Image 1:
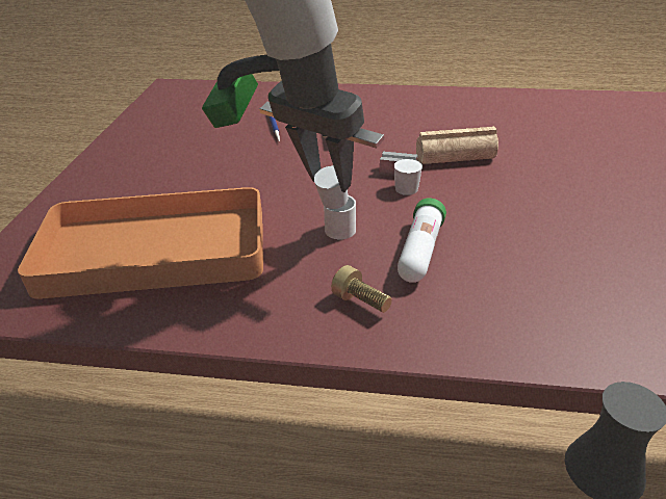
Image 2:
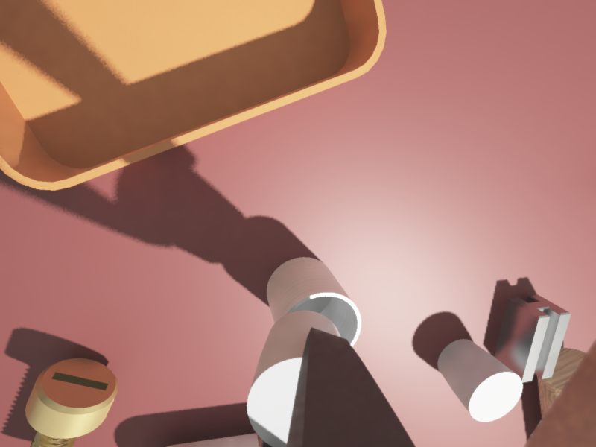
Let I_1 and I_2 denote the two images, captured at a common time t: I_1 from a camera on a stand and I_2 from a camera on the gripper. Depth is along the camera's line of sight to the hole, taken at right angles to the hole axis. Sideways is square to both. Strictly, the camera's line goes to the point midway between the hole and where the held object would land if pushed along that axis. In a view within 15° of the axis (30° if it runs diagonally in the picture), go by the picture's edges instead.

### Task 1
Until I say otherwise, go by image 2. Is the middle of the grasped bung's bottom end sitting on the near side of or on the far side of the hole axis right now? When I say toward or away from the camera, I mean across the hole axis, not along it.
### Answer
Near side
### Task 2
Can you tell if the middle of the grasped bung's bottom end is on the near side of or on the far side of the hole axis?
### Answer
Near side
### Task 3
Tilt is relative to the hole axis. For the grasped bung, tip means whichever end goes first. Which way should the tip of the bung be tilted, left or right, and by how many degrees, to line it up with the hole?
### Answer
Left, 11 degrees
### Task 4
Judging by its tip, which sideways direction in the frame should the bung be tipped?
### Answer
Left
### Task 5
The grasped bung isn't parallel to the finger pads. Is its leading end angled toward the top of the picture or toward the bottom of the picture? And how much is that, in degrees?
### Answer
Can't tell exactly from this view: probably between 30° up and 6° down. I'd look again from closer, or from another side.
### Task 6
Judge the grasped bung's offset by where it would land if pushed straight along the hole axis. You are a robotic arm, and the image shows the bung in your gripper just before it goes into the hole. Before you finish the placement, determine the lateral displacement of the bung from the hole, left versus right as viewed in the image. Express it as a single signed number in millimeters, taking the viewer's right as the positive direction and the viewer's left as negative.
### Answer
-8.0 mm
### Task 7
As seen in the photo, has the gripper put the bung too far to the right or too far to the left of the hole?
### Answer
It has put it too far to the left.
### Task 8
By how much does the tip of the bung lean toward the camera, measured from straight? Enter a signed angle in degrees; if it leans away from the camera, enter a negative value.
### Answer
-9°
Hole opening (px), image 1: [339, 203]
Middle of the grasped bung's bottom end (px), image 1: [335, 199]
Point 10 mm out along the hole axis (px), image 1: [339, 194]
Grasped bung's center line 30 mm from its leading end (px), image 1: [330, 178]
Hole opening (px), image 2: [321, 330]
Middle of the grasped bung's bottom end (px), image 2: [303, 343]
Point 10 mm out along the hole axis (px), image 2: [328, 346]
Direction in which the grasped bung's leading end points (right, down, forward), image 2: [0.00, -0.25, 0.97]
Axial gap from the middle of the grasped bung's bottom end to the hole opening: 9.9 mm
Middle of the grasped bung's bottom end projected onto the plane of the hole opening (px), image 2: [297, 328]
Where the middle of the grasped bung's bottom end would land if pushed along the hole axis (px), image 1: [335, 207]
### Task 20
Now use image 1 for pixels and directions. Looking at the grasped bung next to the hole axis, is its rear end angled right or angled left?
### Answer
Left
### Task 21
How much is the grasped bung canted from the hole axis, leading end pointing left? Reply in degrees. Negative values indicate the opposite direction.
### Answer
-7
